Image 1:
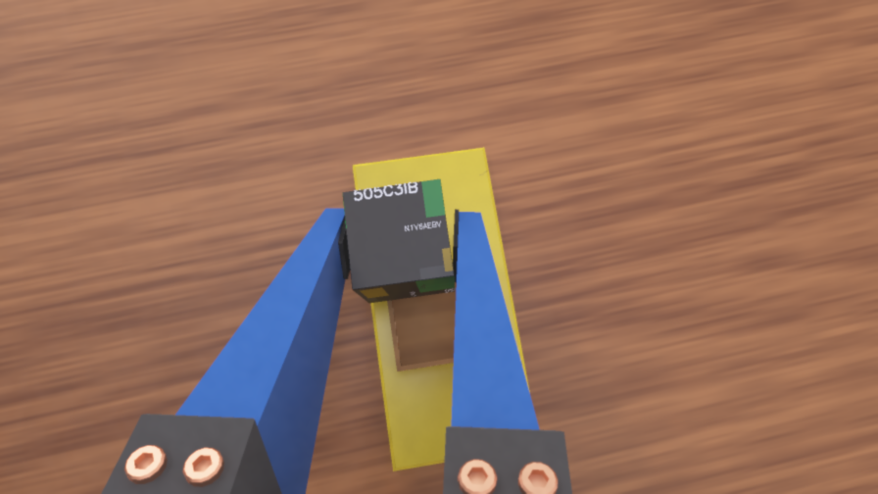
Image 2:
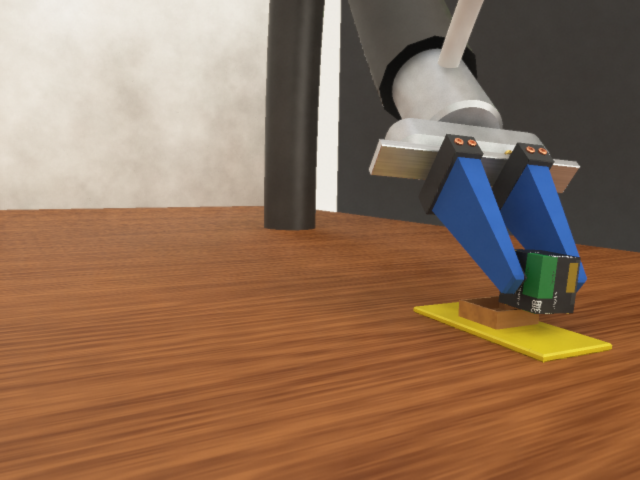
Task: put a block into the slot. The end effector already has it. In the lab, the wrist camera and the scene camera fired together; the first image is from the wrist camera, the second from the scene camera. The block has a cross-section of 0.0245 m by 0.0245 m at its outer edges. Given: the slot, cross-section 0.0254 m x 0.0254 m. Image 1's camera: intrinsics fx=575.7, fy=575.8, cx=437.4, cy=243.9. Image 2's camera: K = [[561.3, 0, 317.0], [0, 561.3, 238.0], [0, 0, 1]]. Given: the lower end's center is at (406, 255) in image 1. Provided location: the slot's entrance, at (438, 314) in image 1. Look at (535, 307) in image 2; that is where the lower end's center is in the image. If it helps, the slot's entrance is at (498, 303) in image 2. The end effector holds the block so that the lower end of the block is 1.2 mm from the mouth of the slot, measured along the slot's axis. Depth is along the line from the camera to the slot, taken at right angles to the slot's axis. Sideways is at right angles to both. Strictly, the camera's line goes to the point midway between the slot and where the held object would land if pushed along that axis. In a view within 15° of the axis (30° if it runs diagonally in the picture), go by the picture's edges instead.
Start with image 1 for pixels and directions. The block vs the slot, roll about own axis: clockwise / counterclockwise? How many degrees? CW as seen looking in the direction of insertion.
clockwise, 1°

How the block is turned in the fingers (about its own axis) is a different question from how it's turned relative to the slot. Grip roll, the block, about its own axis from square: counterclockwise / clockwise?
counterclockwise

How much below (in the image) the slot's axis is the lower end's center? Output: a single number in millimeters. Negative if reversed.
-16.6

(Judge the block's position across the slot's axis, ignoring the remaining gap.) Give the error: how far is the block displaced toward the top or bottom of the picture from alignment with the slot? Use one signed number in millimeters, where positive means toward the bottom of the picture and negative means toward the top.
-16.6 mm

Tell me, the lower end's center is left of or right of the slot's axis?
left

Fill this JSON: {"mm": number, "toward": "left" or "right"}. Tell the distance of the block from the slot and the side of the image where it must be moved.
{"mm": 9.3, "toward": "right"}
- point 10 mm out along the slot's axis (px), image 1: (440, 310)
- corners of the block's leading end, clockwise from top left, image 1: (360, 220), (443, 209), (454, 291), (369, 303)
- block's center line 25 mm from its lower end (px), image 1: (398, 235)
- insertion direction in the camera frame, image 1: [-0.04, 0.22, 0.98]
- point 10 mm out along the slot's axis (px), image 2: (499, 284)
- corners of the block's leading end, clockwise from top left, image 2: (498, 302), (534, 301), (573, 313), (535, 314)
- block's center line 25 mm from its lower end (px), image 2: (541, 257)
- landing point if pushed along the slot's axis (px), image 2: (534, 310)
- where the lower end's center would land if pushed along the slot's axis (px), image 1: (406, 256)

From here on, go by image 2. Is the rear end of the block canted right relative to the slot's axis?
yes

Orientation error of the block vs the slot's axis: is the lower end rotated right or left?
left
